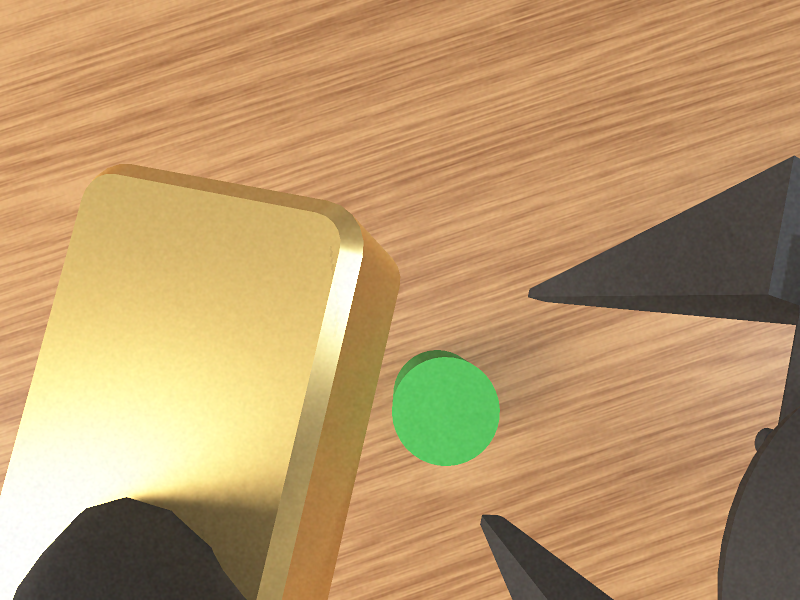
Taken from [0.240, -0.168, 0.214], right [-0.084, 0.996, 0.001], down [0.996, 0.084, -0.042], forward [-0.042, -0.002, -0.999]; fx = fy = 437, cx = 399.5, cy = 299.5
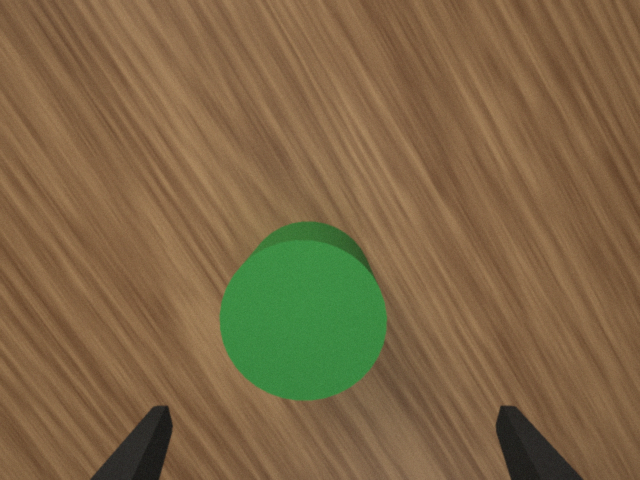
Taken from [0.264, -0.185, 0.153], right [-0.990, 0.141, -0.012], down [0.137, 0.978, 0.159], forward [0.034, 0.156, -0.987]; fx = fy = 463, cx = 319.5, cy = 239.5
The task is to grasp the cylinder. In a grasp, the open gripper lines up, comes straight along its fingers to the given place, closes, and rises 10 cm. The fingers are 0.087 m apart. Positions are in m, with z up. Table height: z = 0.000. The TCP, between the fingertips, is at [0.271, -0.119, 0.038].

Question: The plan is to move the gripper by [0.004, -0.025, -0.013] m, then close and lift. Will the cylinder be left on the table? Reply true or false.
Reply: false
